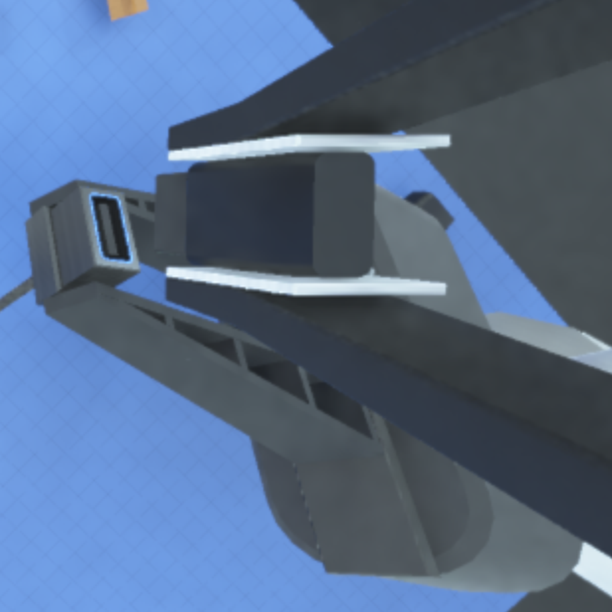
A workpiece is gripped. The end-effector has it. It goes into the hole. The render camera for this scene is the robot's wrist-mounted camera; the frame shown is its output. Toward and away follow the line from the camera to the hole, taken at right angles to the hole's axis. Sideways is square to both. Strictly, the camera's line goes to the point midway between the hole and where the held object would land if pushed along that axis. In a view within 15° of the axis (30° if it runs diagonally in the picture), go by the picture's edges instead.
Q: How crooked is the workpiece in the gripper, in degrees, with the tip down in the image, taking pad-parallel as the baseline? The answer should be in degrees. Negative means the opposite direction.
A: 0

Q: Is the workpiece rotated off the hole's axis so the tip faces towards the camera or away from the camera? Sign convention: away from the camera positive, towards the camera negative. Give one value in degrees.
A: 22

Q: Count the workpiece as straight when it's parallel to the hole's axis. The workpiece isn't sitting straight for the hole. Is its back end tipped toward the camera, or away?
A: Toward

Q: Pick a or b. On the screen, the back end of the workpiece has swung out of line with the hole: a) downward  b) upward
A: a

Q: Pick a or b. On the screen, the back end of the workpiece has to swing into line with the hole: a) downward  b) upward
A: b

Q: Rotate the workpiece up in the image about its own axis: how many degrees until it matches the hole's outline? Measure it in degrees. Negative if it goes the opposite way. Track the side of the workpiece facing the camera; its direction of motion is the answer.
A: 7

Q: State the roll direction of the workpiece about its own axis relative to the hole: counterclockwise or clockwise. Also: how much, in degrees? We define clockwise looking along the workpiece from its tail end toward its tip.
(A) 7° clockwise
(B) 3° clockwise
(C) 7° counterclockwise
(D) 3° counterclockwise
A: C

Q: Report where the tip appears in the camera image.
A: (170, 213)

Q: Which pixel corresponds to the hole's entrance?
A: (110, 227)

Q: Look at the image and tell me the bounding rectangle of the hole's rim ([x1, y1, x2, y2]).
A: [90, 194, 131, 262]

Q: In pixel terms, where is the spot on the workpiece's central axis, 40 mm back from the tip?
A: (334, 214)

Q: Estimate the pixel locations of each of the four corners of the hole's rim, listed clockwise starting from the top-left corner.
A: (90, 194), (117, 198), (131, 262), (102, 258)

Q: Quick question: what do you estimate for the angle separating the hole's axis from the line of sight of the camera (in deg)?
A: 45°

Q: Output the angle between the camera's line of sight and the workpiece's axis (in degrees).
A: 33°

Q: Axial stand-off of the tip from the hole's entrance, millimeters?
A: 15.8 mm

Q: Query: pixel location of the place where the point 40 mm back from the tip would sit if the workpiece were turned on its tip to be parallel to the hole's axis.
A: (341, 101)

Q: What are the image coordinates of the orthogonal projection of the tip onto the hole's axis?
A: (155, 195)

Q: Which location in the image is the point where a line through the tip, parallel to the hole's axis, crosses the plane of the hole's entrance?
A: (123, 244)

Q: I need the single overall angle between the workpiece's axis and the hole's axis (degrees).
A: 29°
